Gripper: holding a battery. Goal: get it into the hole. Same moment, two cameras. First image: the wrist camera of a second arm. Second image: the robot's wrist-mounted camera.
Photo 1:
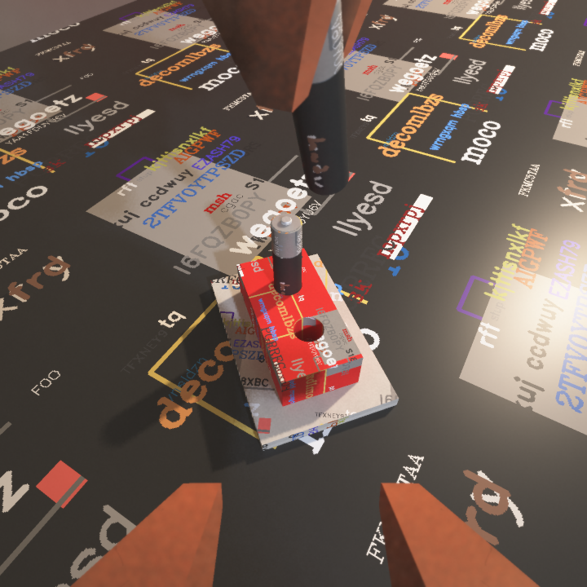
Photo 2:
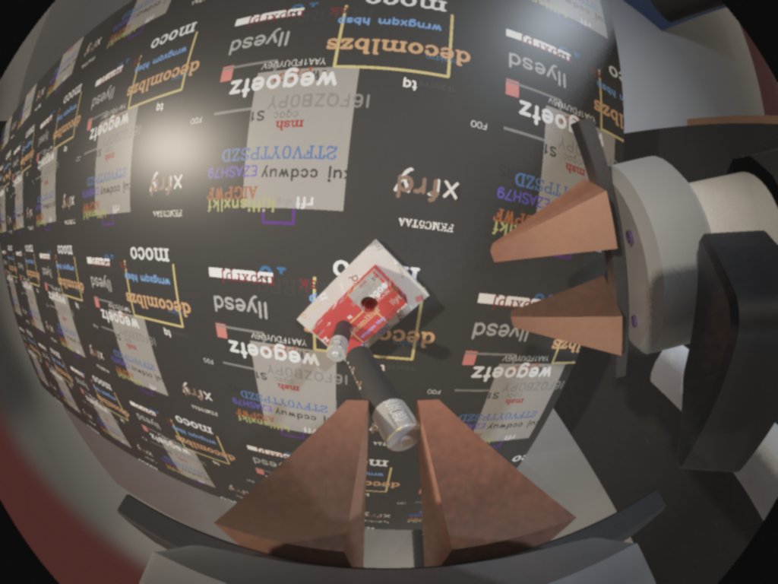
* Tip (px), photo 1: (327, 177)
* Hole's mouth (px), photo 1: (308, 329)
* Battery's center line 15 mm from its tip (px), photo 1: (321, 133)
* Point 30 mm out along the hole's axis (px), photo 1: (310, 268)
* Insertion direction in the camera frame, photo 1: [0.01, 0.66, 0.75]
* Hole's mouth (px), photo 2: (369, 304)
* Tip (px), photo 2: (358, 357)
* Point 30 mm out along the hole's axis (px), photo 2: (365, 327)
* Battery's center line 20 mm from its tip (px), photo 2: (375, 387)
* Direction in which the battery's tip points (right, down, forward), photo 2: [-0.36, -0.29, 0.89]
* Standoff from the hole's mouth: 62 mm
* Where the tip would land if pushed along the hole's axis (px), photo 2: (368, 299)
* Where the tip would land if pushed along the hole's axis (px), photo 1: (318, 332)

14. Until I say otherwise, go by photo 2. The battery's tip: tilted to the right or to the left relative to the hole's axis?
Left

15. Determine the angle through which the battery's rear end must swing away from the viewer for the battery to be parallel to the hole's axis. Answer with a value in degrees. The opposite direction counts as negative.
5

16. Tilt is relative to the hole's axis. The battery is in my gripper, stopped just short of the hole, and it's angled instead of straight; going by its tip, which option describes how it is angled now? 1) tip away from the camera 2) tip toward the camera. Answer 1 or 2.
1

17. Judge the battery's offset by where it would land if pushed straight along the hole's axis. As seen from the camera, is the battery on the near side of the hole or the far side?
near

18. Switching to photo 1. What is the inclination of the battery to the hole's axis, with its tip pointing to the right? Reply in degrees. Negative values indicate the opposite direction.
7
